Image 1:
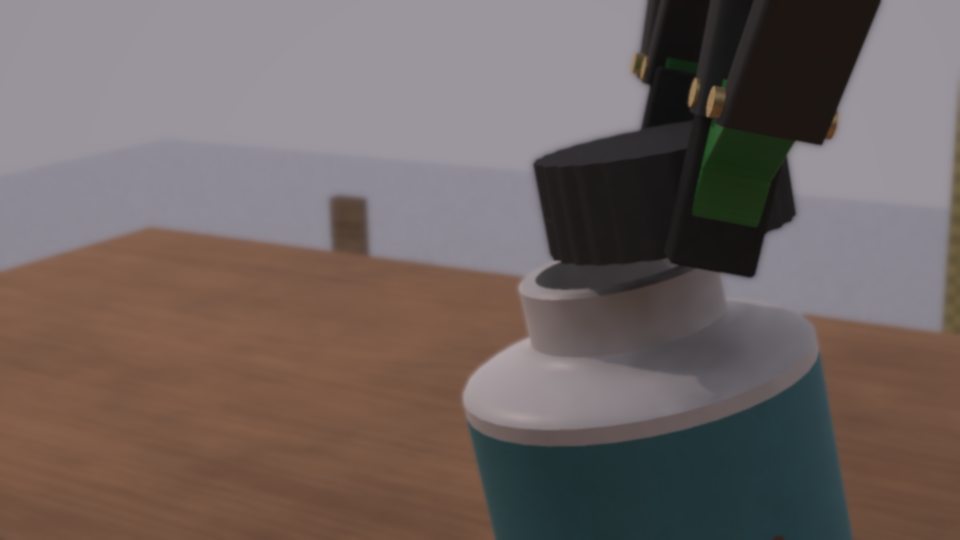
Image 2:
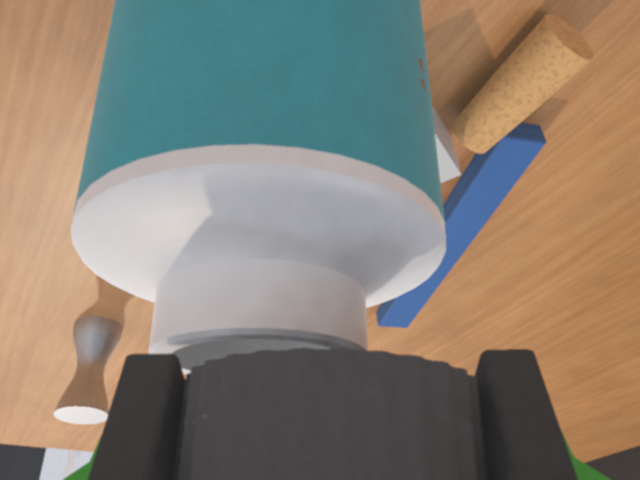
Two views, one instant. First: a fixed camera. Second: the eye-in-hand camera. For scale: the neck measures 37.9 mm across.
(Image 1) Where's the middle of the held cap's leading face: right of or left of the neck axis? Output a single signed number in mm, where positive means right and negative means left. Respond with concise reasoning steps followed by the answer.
Leading end at [671, 233], neck at [615, 263]
Gap along the axis ≈ 6.1 mm
Pushed straight on, it lands at [677, 266]
Its miss has a component of 60.5 px right
Scale that way ≈ 5.48 px/mm
Offset = 60.5 / 5.48 = 11.0 mm
Answer: 11.0

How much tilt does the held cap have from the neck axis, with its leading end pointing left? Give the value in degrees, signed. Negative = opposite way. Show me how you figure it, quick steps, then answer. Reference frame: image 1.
Leading end at [671, 233]
10 mm back along its center line: [661, 178]
If it were straight, that would be at [660, 179]
The difference has a component of 1.4 px right
At about 5.71 px/mm, that's 1.4 / 5.71 = 0.2 mm
Its tail end leans asin(0.2 / 10) = 1° that way, so its leading end points left
Answer: 1

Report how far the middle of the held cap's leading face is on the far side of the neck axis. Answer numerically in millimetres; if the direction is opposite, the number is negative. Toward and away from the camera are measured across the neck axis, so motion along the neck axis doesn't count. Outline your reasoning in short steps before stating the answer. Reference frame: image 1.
Image 1: leading end at [671, 233], neck at [615, 263]
Image 2: leading end at [331, 386], neck at [260, 361]
Let g be the gap along the axis, d the offset away from image 1's camera, and s the offset to the right in image 1
s ≈ 11.1 mm
In image 1 it looks 3.3 mm out along the axis: 0.97 g + 0.23 d - 0.01 s = 3.3
In image 2 it looks 11.1 mm across the axis (right is positive): -1.0 d - 0.03 s = 11.1
Solving: g = 6.2 mm, d = -11.4 mm
Answer: -11.4

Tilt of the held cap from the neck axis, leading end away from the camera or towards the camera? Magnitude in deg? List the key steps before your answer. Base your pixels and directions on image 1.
Leading end at [671, 233]
10 mm back along its center line: [661, 178]
If it were straight, that would be at [660, 179]
The difference has a component of 0.4 px away from the camera
At about 1.0 px/mm, that's 0.4 / 1.0 = 0.4 mm
Its tail end leans asin(0.4 / 10) = 2° that way, so its leading end points towards the camera
Answer: towards, 2°
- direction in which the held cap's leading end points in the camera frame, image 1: [0.19, 0.96, 0.18]
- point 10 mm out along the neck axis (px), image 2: [257, 421]
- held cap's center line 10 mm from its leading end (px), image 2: [330, 455]
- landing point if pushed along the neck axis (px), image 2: [330, 347]
